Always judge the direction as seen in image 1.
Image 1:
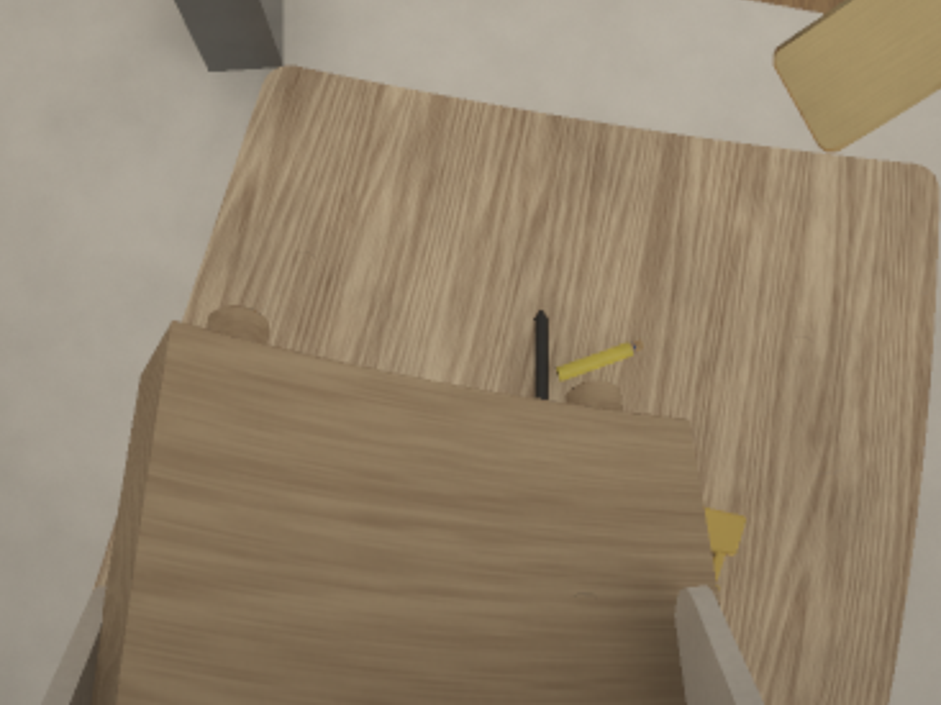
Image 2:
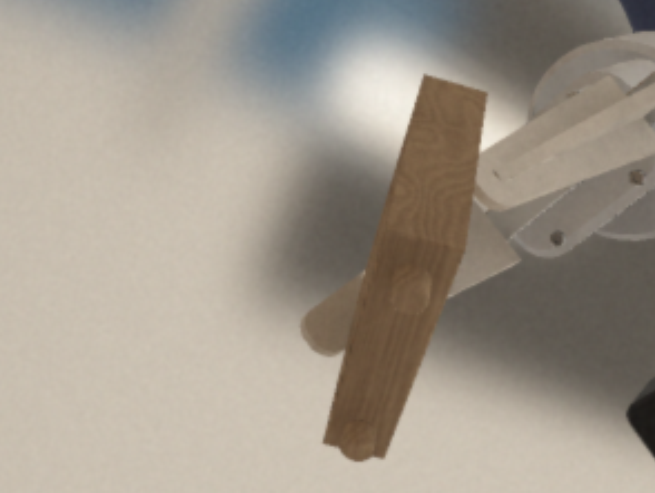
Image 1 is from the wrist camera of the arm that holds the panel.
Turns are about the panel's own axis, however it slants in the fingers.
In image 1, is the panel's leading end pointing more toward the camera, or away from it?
Away
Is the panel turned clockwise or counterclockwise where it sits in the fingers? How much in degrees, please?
Clockwise, 24°
